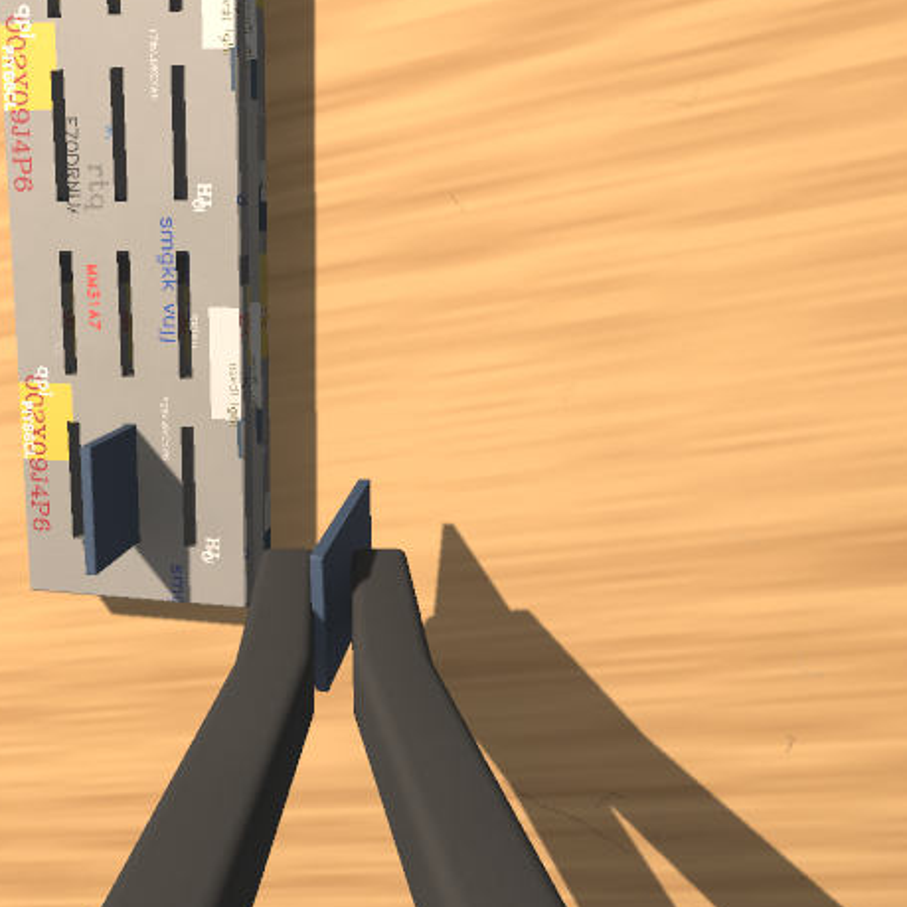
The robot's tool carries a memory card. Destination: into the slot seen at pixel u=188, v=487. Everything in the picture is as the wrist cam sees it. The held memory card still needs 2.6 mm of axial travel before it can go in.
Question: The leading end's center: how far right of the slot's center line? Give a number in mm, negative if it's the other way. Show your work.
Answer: Leading end at [366, 537], slot at [188, 487]
Gap along the axis ≈ 2.6 mm
Pushed straight in, it lands at [368, 533]
Its miss has a component of 179.8 px right
Scale that way ≈ 4.98 px/mm
Offset = 179.8 / 4.98 = 36.1 mm
Answer: 36.1
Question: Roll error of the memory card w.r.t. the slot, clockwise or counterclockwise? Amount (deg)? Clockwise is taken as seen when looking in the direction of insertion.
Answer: 0 degrees
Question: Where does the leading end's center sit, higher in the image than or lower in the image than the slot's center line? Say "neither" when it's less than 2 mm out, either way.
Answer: Lower
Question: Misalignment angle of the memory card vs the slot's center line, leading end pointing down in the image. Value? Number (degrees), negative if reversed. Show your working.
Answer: Leading end at [366, 537]
30 mm back along its center line: [322, 619]
If it were straight, that would be at [333, 598]
The difference has a component of 23.2 px down in the image
At about 5.97 px/mm, that's 23.2 / 5.97 = 3.9 mm
Its tail end leans asin(3.9 / 30) = 7° that way, so its leading end points up in the image
Answer: -7
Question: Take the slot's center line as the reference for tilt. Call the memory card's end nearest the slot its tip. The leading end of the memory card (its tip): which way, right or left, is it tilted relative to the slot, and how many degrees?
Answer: Right, 4°
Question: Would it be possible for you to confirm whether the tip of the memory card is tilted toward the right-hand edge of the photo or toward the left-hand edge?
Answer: It is tilted toward the right-hand edge.
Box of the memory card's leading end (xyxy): [359, 478, 373, 595]
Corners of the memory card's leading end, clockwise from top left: [359, 478], [370, 479], [373, 595], [362, 594]
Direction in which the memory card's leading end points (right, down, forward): [0.27, -0.28, 0.92]
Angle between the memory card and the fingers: 17 degrees
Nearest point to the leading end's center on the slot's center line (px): [184, 491]
